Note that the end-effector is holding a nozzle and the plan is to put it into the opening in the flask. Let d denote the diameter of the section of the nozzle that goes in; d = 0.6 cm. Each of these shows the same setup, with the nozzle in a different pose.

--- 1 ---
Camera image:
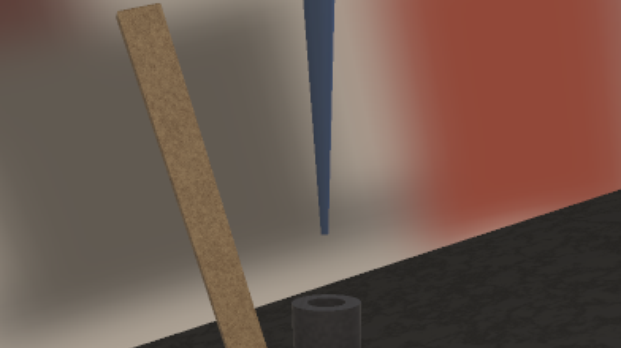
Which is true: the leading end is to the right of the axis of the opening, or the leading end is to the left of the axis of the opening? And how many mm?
0.0 mm
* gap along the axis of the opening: 11.2 mm

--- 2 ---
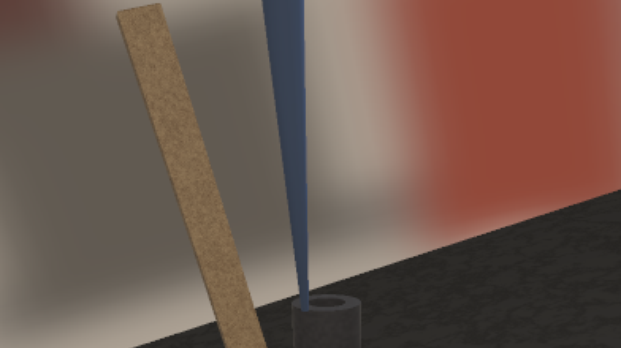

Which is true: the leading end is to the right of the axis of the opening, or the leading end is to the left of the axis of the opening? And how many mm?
3.5 mm left
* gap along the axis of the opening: 0.2 mm

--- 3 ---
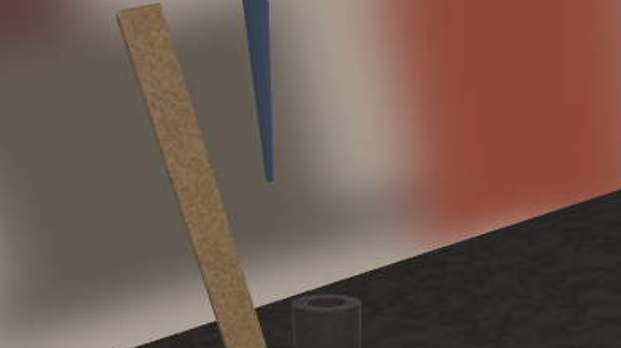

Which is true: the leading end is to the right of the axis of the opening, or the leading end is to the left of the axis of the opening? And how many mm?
8.3 mm left
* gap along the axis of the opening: 19.4 mm

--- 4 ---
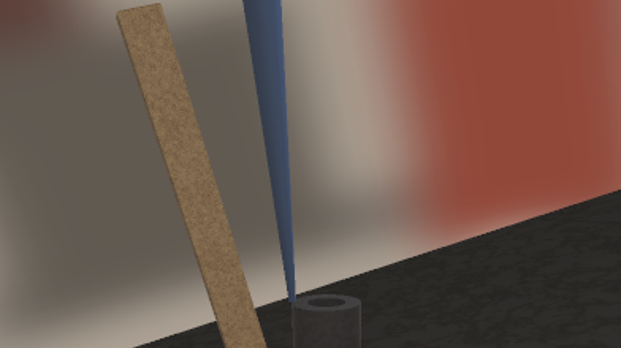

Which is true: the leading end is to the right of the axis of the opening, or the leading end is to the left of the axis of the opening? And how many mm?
5.6 mm left
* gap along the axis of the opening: 0.2 mm

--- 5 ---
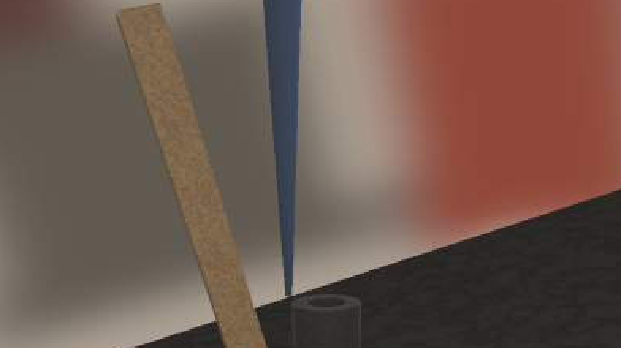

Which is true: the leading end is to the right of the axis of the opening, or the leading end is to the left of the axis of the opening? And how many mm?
6.3 mm left
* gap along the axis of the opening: 0.2 mm

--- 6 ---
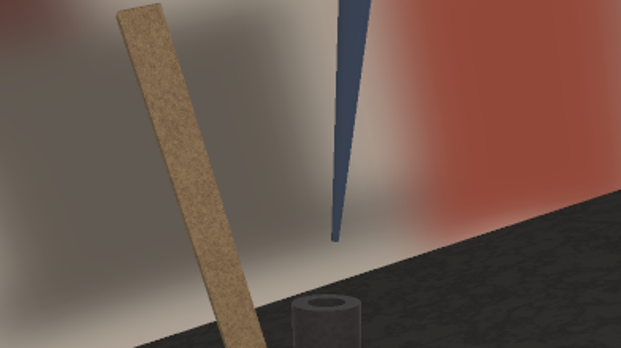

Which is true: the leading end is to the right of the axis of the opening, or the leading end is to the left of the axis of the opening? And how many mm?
1.6 mm right
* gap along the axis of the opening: 10.2 mm

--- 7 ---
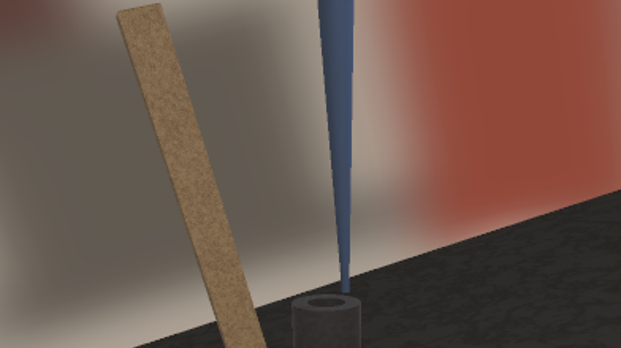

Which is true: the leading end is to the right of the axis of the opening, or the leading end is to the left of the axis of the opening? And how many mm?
3.2 mm right
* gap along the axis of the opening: 1.5 mm

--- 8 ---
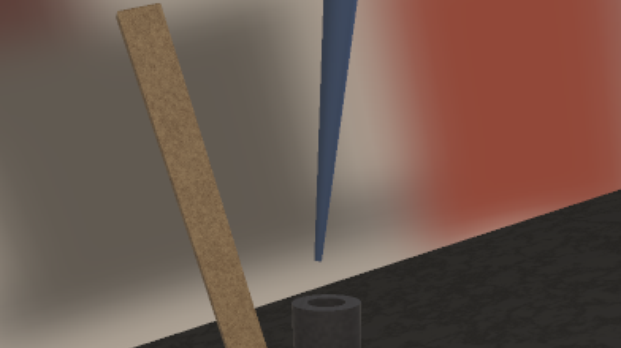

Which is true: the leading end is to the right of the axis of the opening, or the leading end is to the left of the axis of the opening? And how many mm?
1.2 mm left
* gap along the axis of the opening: 7.5 mm
